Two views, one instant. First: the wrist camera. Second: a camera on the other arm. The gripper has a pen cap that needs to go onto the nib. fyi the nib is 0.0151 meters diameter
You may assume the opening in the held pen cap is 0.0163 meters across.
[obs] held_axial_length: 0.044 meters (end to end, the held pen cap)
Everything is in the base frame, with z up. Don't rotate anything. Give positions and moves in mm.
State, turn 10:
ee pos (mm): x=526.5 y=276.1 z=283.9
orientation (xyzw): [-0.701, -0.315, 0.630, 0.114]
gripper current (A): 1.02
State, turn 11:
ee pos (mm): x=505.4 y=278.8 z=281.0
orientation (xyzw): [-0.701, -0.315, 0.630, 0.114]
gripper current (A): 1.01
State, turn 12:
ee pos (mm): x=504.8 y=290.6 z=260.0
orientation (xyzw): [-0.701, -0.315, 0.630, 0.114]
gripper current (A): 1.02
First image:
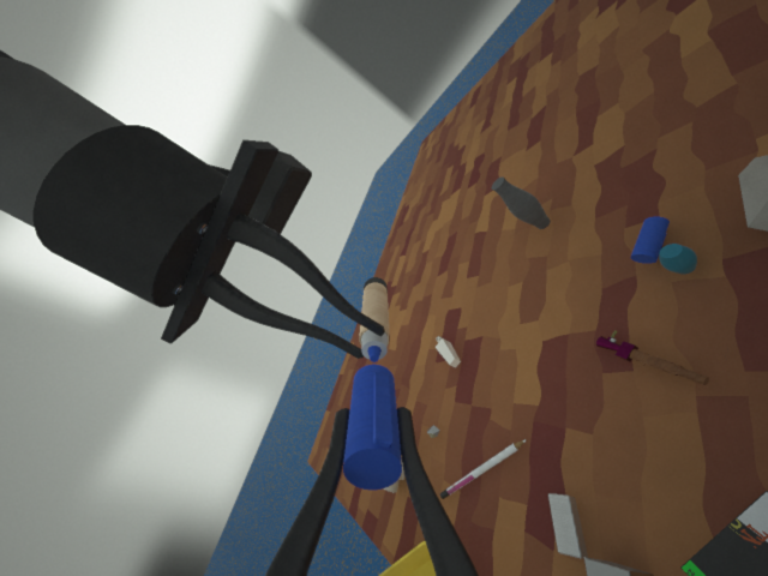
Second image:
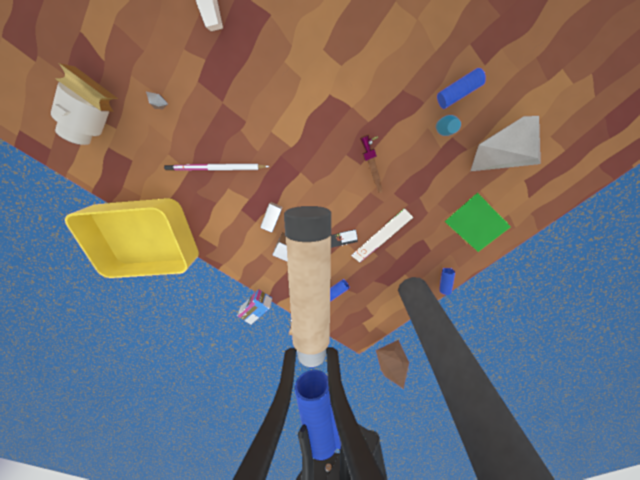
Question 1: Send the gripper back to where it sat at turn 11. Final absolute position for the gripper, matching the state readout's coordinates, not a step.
x=505.4 y=278.8 z=281.0
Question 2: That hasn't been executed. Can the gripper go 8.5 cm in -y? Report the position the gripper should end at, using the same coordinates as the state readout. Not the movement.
x=504.8 y=205.6 z=260.0
